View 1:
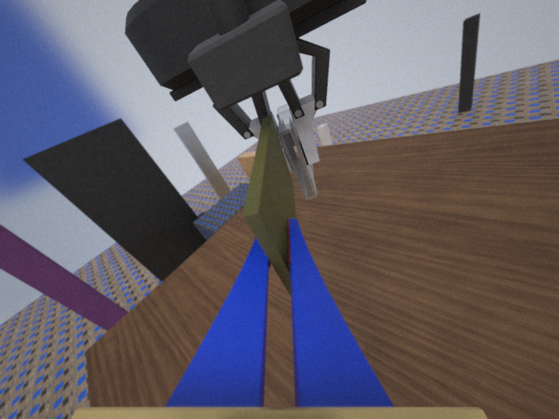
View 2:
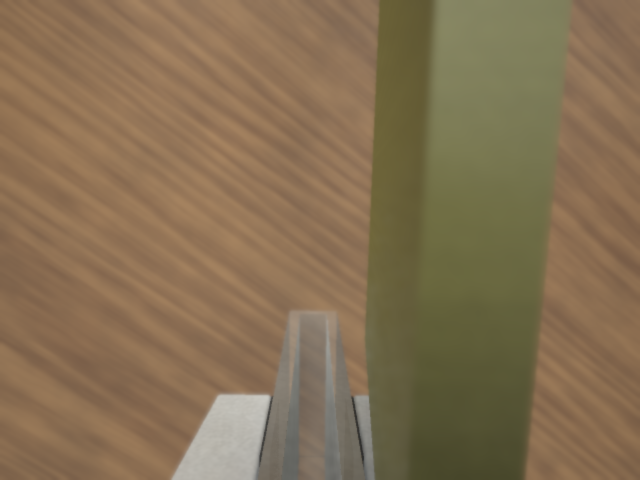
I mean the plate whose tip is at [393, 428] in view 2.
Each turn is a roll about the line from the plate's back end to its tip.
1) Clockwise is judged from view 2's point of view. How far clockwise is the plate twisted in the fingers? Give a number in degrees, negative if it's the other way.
-17
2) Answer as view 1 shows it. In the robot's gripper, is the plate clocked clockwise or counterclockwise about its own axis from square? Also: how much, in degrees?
17 deg counterclockwise
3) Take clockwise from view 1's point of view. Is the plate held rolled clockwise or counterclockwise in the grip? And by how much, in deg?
17 deg counterclockwise
